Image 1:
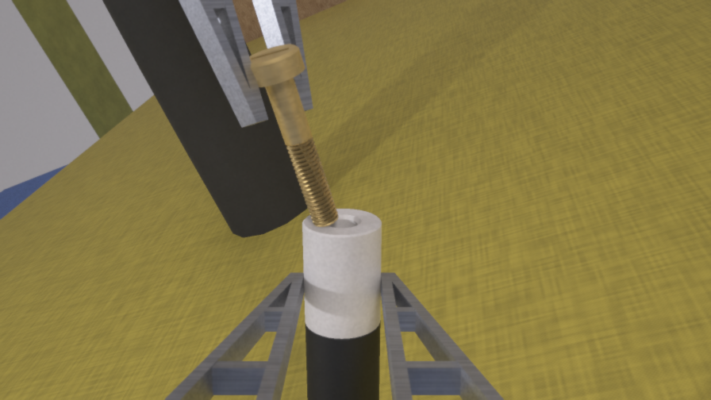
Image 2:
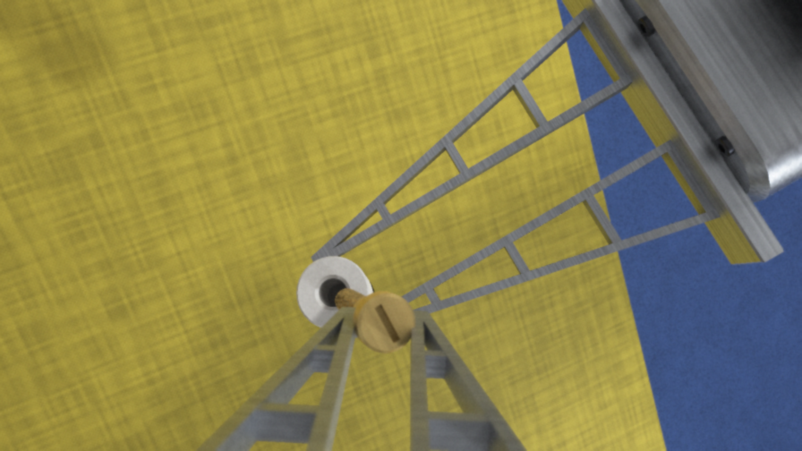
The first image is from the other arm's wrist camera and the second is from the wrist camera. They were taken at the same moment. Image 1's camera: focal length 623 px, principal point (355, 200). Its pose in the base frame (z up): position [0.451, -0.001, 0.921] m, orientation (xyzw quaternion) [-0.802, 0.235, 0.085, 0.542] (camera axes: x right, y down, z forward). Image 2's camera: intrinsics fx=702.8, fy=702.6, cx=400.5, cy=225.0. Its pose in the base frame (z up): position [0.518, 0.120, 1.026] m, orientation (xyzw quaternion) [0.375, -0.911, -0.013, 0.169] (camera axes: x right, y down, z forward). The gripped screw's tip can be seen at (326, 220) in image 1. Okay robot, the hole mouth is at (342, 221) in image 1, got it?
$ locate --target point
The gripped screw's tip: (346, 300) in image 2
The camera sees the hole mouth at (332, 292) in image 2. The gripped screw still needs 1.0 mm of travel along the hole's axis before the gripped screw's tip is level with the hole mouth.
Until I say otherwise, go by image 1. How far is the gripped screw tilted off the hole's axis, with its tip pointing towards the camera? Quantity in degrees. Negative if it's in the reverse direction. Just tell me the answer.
-9

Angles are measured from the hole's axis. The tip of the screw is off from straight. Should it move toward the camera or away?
toward

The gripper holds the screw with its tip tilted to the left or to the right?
The tip is tilted to the right.

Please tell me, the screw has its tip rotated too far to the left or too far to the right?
Too far to the right.

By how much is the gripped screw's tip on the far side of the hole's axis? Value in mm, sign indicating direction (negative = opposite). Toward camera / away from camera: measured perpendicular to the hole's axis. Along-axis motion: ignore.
-1.9

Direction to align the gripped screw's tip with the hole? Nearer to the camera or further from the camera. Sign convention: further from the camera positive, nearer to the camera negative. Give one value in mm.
1.9

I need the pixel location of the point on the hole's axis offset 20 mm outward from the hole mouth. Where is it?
(341, 132)

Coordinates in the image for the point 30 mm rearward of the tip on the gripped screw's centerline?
(282, 93)

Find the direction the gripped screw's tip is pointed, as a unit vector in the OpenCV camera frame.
[0.26, 0.85, 0.45]

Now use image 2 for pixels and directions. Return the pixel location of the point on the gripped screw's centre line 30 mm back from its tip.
(377, 317)

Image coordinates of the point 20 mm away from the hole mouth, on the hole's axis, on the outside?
(323, 288)

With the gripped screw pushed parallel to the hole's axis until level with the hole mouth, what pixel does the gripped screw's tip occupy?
(347, 300)

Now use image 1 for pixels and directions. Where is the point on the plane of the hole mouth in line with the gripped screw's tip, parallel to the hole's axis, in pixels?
(326, 224)

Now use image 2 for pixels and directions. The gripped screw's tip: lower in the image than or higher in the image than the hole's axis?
Lower

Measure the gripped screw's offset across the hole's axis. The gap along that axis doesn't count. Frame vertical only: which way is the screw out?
Toward the bottom
